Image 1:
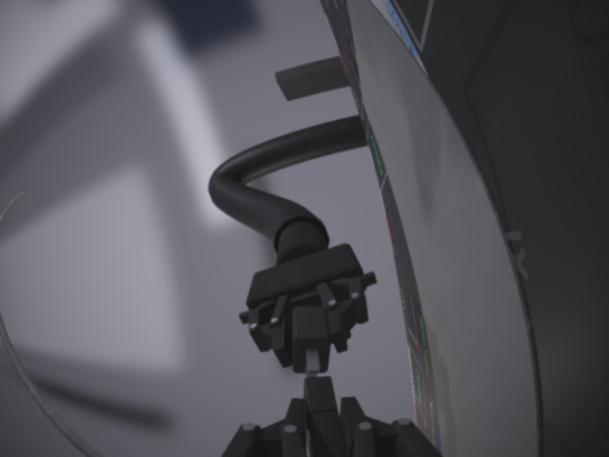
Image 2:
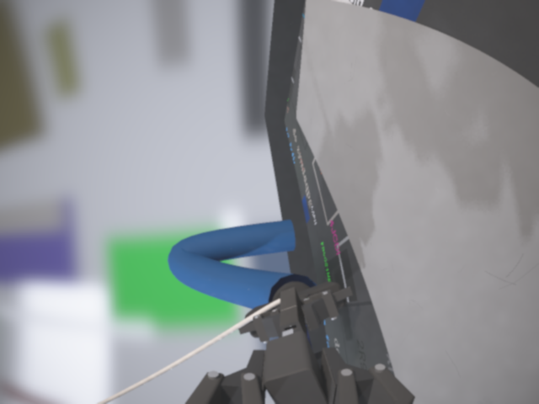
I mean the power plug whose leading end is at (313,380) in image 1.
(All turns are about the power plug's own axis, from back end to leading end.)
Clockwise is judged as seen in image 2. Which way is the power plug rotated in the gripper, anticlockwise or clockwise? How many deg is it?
Anticlockwise, 21°

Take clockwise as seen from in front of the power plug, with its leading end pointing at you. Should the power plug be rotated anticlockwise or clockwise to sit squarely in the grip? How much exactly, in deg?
Anticlockwise, 21°
